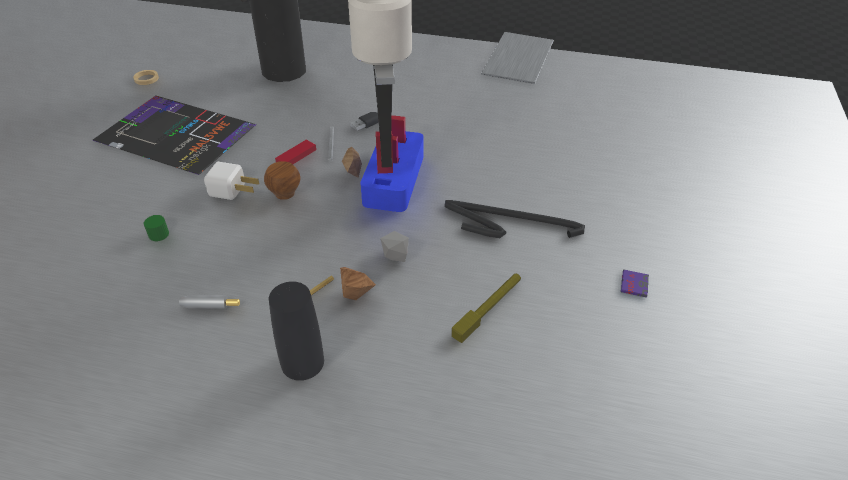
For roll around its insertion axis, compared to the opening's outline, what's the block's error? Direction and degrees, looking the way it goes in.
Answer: Counterclockwise 17°

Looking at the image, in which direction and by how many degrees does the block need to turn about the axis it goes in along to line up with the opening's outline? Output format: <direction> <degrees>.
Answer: clockwise 17

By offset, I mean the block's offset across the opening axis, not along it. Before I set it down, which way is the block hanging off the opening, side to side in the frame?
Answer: Right

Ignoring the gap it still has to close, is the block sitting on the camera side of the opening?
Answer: No
